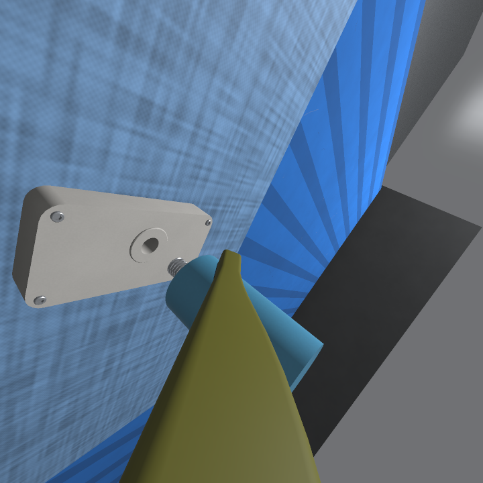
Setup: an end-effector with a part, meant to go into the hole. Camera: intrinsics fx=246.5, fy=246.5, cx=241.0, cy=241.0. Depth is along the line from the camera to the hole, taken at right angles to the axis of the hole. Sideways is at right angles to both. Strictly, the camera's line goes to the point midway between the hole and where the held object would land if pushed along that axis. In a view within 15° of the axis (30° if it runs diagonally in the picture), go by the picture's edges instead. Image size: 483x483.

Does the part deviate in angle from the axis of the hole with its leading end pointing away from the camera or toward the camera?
away
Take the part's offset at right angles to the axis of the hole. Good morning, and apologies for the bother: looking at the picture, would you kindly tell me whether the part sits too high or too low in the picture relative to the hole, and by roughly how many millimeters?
Too high, by 1.6 mm
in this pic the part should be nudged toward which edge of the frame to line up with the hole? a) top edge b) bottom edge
b
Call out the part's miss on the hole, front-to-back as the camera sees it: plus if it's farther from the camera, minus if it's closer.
-7.2 mm
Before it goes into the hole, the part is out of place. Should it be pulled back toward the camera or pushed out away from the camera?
Pushed out
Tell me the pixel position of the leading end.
(175, 265)
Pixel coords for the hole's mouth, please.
(150, 246)
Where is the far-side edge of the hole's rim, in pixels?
(154, 250)
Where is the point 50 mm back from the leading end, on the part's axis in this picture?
(247, 332)
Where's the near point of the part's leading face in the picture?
(170, 261)
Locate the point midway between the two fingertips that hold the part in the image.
(213, 295)
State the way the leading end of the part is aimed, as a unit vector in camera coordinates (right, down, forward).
[-0.72, -0.49, 0.50]
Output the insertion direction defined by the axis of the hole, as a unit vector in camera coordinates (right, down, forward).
[-0.73, -0.52, 0.45]
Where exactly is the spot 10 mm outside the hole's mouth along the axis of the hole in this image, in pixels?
(160, 255)
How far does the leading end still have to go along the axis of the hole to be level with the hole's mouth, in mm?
27.2 mm
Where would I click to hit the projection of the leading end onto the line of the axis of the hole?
(178, 273)
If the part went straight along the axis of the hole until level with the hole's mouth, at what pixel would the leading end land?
(145, 238)
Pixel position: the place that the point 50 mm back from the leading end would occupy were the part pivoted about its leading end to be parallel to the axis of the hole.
(248, 333)
